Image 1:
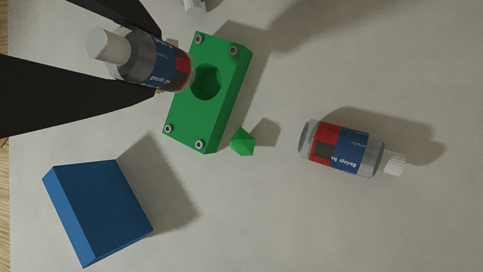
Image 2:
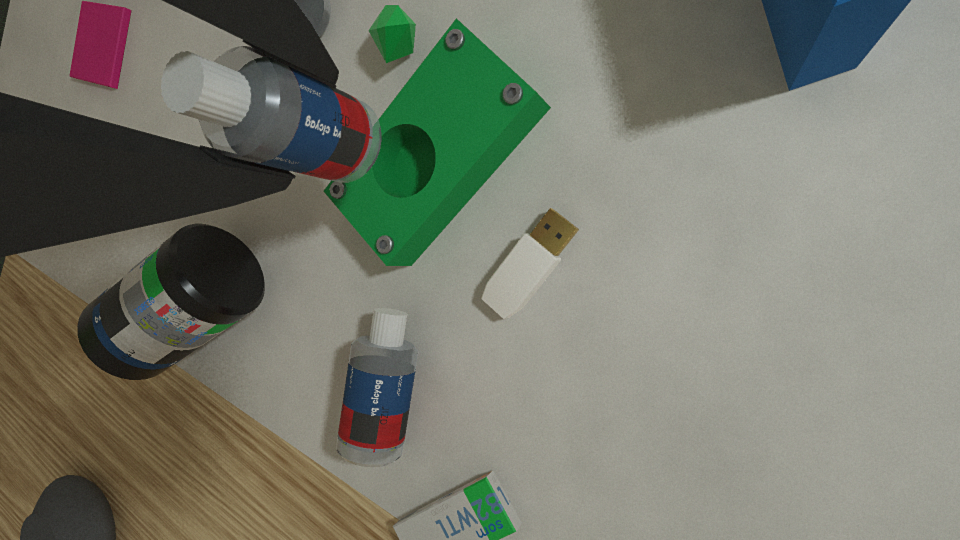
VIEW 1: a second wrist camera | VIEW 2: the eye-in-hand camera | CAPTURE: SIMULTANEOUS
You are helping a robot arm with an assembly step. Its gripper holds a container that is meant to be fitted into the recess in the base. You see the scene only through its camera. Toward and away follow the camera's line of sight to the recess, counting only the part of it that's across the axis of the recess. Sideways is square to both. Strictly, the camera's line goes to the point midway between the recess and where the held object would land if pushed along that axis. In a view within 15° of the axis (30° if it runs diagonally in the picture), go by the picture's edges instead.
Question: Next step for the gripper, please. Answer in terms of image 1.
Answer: It's lined up and straight, so push it straight in.
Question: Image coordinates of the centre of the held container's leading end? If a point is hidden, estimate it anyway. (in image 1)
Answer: [180, 72]
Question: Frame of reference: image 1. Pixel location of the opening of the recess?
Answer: [205, 81]
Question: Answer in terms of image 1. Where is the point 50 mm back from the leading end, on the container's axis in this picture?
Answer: [109, 47]
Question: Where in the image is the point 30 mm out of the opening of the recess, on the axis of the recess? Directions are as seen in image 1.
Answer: [180, 72]
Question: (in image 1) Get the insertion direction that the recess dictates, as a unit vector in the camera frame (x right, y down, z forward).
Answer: [0.39, -0.01, 0.92]
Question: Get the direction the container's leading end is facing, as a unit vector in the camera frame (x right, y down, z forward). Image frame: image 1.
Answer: [0.39, -0.01, 0.92]
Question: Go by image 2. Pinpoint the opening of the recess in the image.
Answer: [403, 160]
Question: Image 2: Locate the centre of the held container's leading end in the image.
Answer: [349, 142]
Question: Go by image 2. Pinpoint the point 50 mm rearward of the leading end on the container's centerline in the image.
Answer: [208, 91]
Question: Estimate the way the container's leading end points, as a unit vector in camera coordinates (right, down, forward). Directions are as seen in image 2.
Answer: [0.38, -0.01, 0.92]
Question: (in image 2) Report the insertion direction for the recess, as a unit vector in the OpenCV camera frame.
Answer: [0.39, -0.01, 0.92]
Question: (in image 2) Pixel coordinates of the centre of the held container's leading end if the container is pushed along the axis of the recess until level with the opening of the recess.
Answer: [402, 160]
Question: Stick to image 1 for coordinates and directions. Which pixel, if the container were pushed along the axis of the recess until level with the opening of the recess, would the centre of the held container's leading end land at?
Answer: [205, 81]
